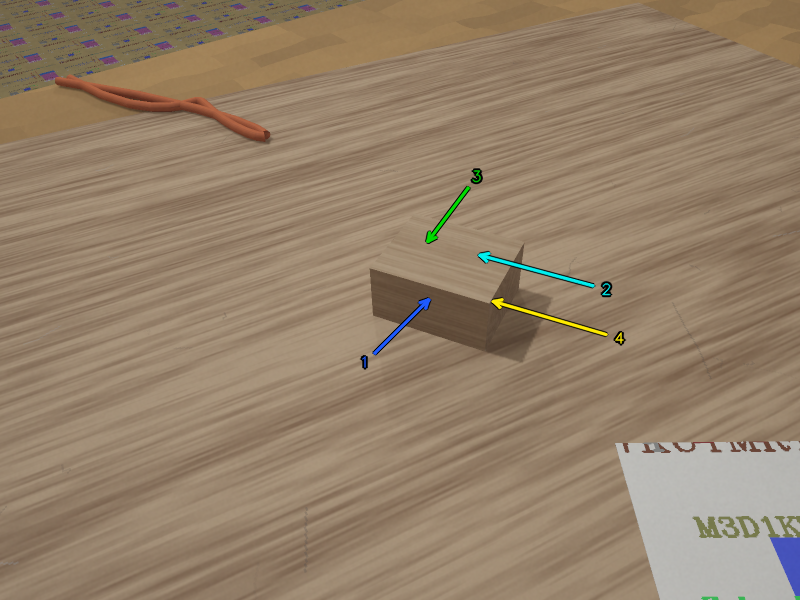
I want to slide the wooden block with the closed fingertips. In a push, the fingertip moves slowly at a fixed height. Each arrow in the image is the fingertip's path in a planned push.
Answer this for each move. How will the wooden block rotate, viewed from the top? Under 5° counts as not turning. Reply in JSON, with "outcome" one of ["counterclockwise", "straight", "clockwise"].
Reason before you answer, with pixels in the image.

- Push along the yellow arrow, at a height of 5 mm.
Center of mass: [447, 279]
Path: [606, 334] to [493, 301]
The line of the push goes through the center of mass.
That leaves almost no lever to turn it.
Answer: {"outcome": "straight"}
